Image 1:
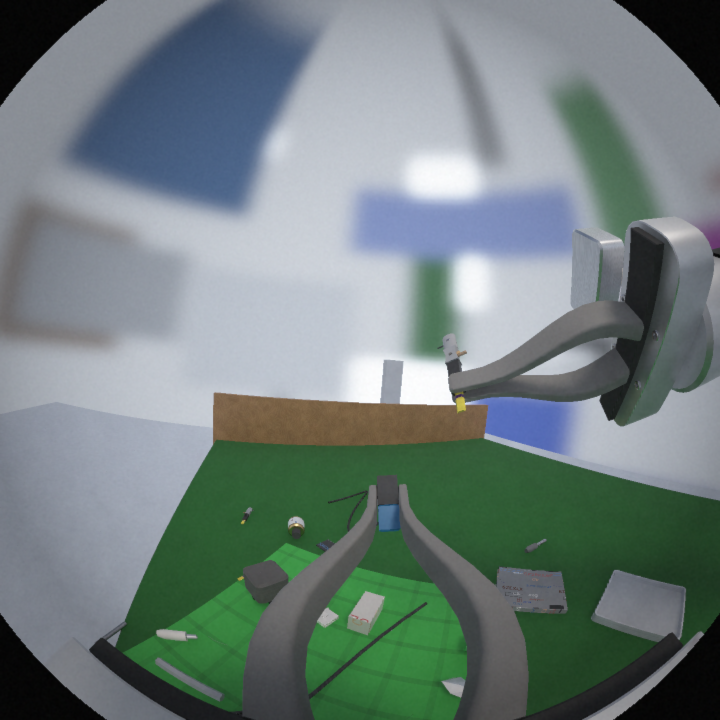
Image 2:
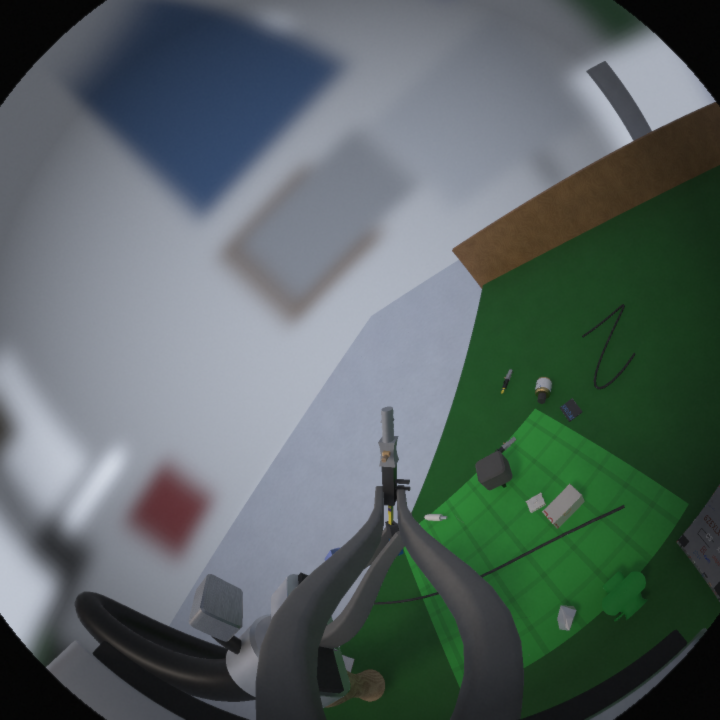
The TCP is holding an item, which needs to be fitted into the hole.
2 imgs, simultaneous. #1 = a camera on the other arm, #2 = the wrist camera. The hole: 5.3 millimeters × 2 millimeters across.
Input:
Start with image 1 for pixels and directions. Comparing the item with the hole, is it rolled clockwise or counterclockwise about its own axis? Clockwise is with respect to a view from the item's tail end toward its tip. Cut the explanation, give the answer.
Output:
clockwise
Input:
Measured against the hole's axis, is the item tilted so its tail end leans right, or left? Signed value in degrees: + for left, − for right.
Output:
-6.0
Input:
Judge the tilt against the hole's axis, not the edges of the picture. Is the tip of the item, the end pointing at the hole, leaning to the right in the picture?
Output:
No
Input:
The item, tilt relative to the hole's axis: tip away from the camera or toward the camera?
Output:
toward
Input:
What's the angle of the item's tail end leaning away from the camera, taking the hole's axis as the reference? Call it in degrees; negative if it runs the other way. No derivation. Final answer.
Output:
7.7
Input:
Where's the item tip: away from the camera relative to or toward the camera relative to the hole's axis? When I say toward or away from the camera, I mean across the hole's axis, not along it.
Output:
toward
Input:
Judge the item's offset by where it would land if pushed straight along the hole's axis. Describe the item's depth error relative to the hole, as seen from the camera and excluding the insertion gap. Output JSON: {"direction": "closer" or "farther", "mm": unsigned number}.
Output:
{"direction": "closer", "mm": 2.8}
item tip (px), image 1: (461, 411)
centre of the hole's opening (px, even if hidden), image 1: (386, 476)
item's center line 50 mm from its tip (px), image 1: (449, 341)
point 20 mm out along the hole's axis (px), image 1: (384, 435)
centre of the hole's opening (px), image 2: (391, 523)
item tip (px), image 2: (390, 522)
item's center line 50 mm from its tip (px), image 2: (387, 417)
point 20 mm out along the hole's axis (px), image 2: (385, 495)
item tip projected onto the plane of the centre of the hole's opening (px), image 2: (398, 560)
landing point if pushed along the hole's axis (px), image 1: (472, 461)
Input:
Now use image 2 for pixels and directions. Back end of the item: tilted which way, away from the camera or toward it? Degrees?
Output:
Toward the camera, 5.5°
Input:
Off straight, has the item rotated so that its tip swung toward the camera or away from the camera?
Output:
Away from the camera
